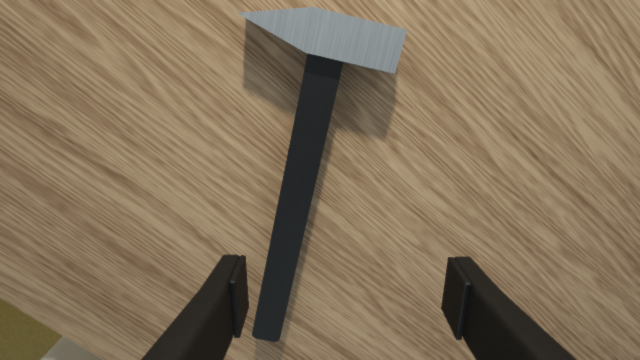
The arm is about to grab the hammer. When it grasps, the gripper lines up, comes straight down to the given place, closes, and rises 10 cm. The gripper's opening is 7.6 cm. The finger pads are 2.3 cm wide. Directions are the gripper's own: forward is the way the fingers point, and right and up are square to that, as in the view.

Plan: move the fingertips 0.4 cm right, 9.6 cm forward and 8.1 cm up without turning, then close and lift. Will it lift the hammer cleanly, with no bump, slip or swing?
Yes
